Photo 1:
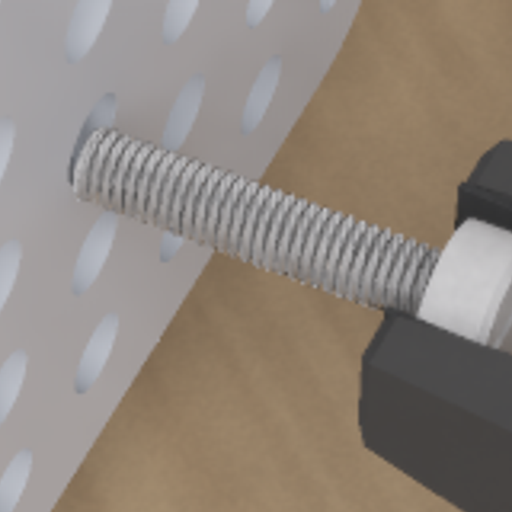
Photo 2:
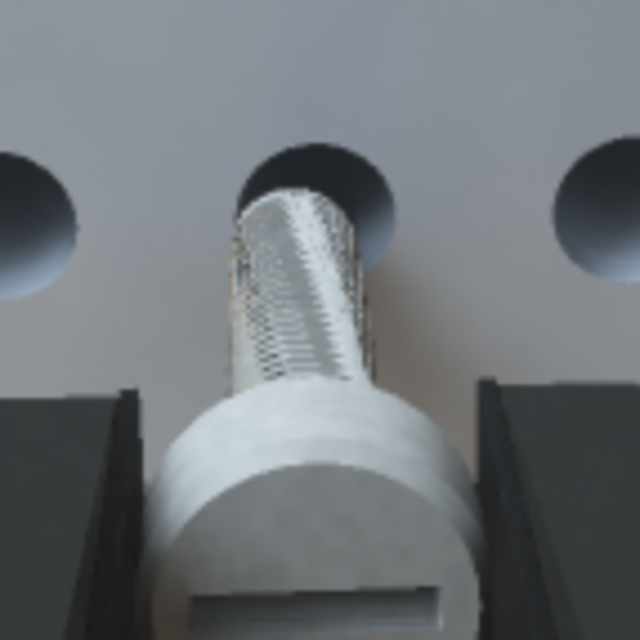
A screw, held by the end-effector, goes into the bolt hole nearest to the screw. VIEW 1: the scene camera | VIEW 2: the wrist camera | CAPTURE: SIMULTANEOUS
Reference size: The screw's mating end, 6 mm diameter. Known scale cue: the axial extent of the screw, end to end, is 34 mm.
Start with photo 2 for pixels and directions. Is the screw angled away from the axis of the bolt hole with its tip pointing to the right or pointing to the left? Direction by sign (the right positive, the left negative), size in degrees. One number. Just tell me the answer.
-1
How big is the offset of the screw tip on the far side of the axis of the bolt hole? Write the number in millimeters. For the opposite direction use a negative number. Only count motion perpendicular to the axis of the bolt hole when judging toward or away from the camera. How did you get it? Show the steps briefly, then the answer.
Photo 2: tip at (293, 247), bolt hole at (316, 218)
Photo 1: tip at (90, 162), bolt hole at (92, 139)
Let g be the gap along the axis, d the offset away from photo 2's camera, and s the offset to the right in photo 2
s ≈ -1.1 mm
In photo 2 it looks 1.3 mm out along the axis: 0.4 g + 0.92 d + 0.01 s = 1.3
In photo 1 it looks 0.5 mm out along the axis: 0.96 g + 0.25 d + 0.15 s = 0.5
Solving: g = 0.4 mm, d = 1.3 mm
Answer: 1.3
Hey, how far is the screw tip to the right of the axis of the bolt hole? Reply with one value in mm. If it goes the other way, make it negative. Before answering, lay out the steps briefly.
Tip at (293, 247), bolt hole at (316, 218)
Gap along the axis ≈ 0.4 mm
Pushed straight in, it lands at (293, 243)
Its miss has a component of 24.0 px to the left
Scale that way ≈ 21.48 px/mm
Offset = 24.0 / 21.48 = 1.1 mm
Answer: -1.1
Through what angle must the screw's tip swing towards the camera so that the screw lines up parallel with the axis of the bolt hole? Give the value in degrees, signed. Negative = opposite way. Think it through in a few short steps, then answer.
If it were straight, the screw would be seen about 24° from end-on
It's seen about 19° from end-on
Its back end leans 24 - 19 = 5° nearer to the camera, so its tip points further from the camera
Answer: 5
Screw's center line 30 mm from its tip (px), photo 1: (455, 297)
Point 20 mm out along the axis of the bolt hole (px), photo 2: (328, 428)
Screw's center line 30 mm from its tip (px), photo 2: (312, 546)
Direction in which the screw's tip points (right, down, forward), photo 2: [-0.06, -0.33, 0.94]
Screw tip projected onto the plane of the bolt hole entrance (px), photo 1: (85, 160)
